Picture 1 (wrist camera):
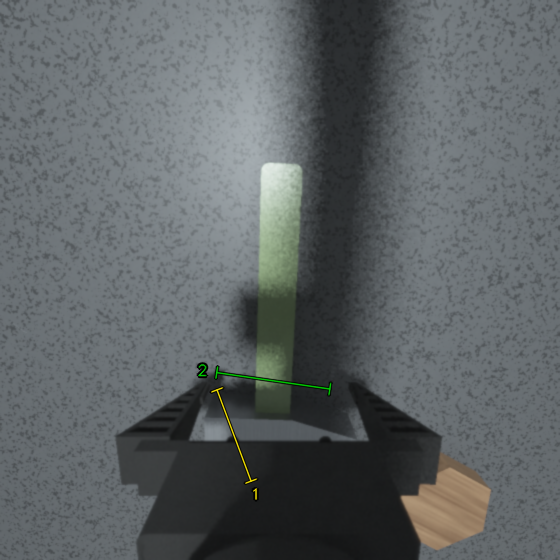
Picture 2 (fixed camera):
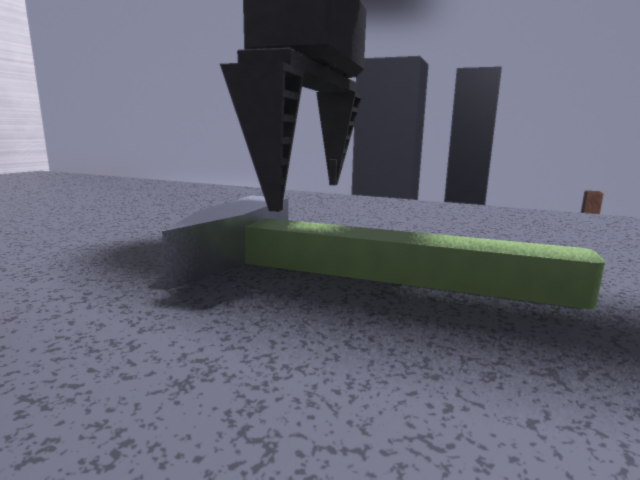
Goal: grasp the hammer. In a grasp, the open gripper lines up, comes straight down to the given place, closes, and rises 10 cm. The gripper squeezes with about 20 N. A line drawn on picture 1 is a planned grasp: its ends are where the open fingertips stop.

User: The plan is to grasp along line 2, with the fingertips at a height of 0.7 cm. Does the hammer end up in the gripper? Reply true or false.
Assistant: true
